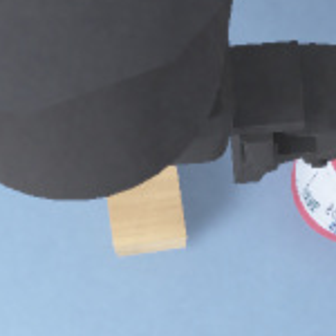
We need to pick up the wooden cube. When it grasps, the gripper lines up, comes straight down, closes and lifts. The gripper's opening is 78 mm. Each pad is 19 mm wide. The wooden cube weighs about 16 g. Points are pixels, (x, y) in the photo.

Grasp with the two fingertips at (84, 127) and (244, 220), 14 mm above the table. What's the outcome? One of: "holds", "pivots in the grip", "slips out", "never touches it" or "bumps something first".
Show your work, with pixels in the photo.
Way in: clear.
The fingers overlap it by 16 mm from their tips.
They meet a corner or a slope.
That's too steep for friction to hold.
Answer: slips out
